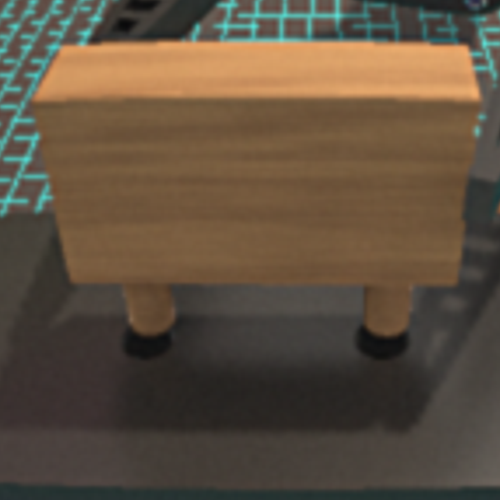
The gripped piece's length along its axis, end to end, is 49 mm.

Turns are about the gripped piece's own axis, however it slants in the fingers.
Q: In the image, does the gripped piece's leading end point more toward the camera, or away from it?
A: away
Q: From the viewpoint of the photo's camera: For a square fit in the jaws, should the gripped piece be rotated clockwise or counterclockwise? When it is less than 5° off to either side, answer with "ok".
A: clockwise
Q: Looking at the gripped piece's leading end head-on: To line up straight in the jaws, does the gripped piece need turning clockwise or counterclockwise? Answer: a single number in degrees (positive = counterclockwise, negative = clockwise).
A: 16
